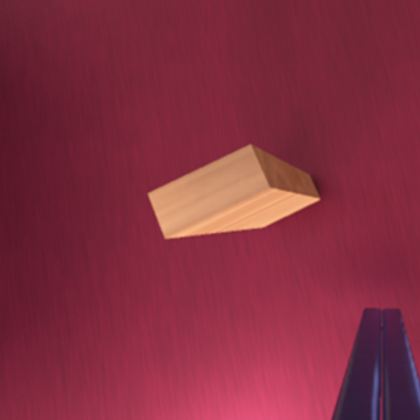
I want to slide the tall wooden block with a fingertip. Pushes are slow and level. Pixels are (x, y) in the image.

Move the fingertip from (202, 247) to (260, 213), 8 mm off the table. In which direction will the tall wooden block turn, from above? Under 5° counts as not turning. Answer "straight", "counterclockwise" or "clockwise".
straight
